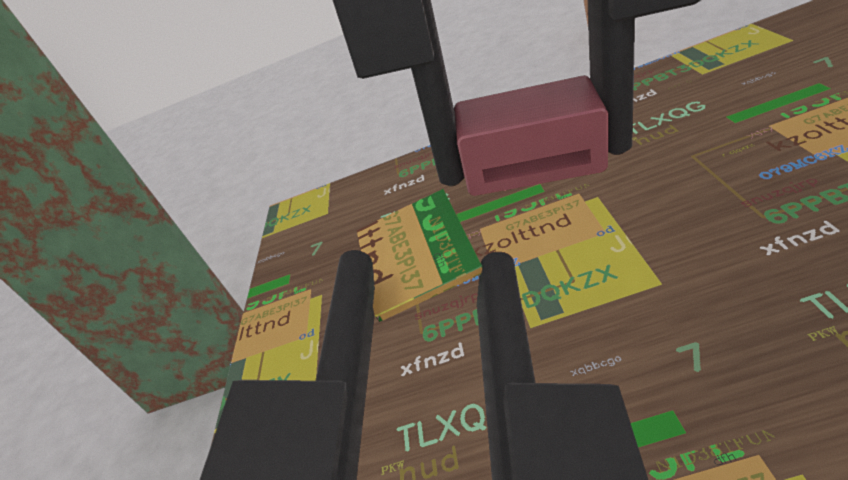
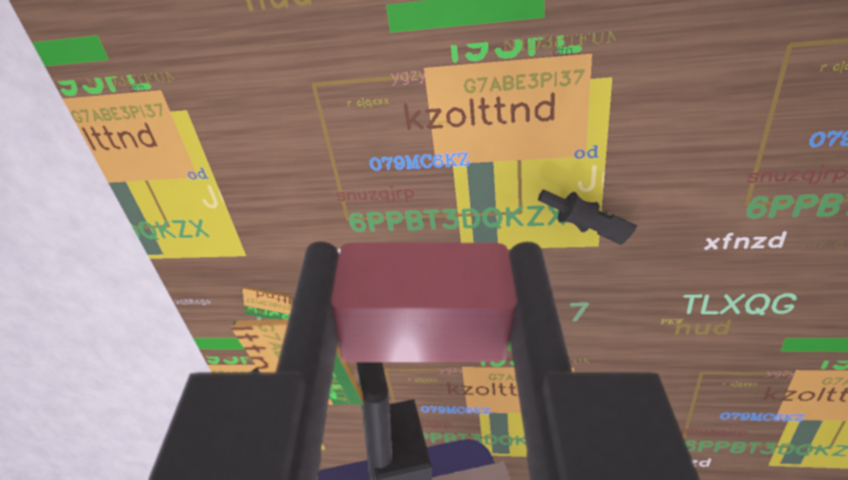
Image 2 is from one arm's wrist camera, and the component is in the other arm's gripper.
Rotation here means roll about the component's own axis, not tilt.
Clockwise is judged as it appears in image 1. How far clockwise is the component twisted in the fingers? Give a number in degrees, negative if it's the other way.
-23
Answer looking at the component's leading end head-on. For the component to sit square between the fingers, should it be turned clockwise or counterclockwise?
Counterclockwise
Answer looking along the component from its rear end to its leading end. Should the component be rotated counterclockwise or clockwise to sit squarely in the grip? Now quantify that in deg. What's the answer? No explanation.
23 deg clockwise
